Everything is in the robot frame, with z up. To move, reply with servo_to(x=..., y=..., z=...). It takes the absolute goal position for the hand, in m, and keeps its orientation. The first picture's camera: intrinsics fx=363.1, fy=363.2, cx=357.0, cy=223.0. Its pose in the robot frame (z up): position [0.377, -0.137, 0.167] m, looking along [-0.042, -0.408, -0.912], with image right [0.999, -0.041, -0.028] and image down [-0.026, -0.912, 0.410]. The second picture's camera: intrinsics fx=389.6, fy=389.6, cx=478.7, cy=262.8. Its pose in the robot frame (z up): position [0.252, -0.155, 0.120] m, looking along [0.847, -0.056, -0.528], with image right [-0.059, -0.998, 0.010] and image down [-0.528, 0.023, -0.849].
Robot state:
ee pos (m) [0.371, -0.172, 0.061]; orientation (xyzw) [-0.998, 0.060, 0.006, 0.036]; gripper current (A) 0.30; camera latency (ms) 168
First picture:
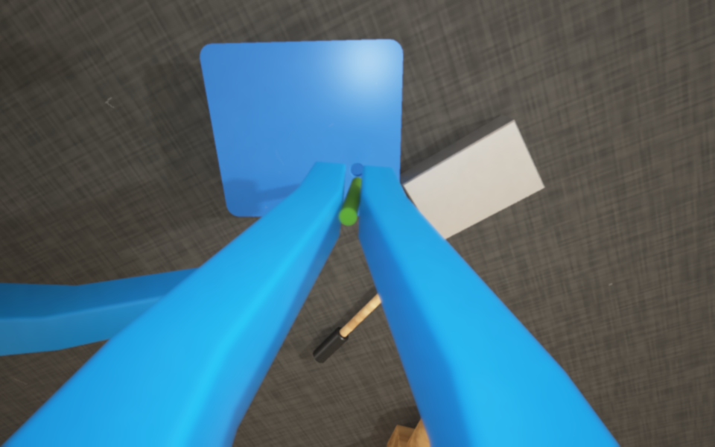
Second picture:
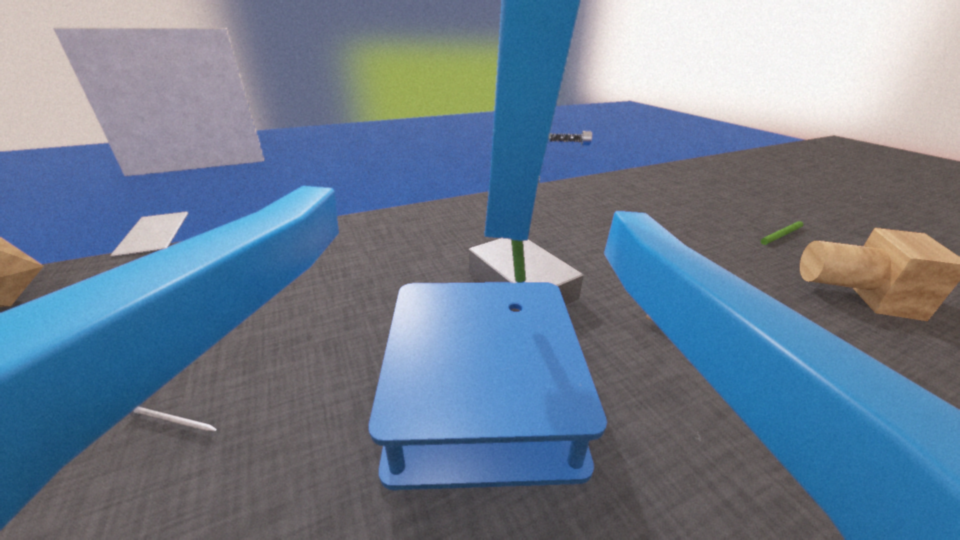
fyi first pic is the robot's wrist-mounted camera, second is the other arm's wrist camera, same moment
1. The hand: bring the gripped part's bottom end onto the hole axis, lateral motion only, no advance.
servo_to(x=0.371, y=-0.171, z=0.061)
